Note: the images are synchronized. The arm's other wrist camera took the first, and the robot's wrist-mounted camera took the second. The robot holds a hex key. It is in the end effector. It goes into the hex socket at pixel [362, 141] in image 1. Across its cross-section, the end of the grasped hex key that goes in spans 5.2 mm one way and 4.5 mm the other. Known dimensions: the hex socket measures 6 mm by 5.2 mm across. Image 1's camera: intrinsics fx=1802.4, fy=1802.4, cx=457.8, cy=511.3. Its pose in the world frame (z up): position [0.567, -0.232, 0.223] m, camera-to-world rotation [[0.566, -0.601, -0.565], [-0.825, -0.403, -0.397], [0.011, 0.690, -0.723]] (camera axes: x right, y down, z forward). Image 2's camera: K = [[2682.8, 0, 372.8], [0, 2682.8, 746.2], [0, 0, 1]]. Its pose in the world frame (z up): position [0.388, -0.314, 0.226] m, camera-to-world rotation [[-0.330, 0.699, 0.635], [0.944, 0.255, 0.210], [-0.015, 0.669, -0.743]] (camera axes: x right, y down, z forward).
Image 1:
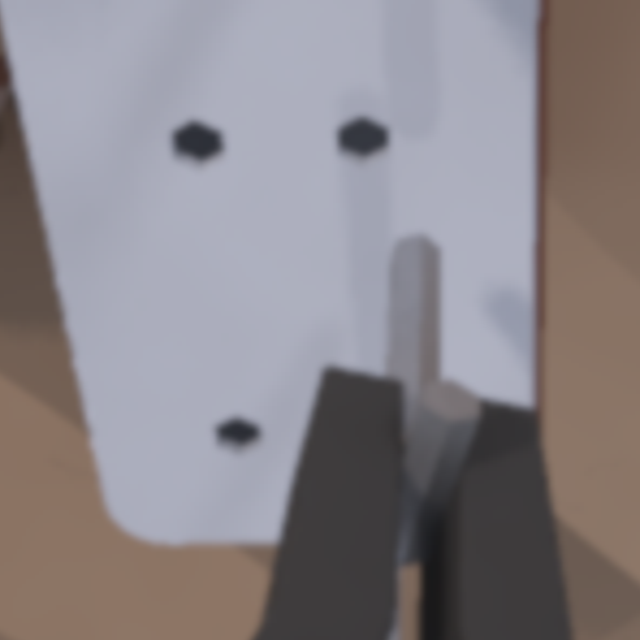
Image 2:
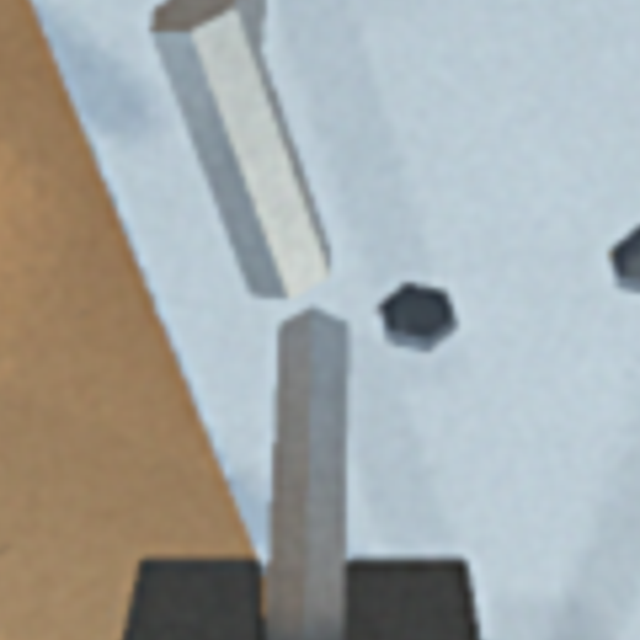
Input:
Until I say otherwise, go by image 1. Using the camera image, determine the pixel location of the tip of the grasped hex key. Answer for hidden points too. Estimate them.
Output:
(416, 253)
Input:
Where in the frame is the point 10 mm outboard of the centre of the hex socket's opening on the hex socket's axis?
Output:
(359, 199)
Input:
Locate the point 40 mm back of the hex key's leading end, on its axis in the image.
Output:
(407, 536)
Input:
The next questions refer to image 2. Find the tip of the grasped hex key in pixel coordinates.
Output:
(314, 337)
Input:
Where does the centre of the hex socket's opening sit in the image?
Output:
(417, 317)
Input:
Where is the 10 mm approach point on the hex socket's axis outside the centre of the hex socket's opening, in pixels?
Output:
(416, 400)
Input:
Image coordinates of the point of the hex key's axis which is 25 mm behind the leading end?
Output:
(307, 581)
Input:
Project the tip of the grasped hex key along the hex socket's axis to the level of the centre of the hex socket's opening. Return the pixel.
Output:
(318, 256)
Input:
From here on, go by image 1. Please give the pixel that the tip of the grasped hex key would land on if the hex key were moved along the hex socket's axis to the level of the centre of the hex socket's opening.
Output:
(416, 196)
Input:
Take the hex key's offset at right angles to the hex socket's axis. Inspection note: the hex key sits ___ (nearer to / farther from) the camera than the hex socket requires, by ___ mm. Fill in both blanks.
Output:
Farther from, 6 mm
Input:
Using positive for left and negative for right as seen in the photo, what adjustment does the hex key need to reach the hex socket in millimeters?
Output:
+6 mm
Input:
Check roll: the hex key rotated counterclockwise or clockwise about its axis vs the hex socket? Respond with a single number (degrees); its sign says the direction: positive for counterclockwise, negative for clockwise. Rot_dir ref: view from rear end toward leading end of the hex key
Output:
-16
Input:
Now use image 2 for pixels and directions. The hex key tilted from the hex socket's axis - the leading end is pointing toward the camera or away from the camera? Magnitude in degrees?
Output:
toward, 1°
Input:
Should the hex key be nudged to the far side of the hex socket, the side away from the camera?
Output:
Yes
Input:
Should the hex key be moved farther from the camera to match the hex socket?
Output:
Yes
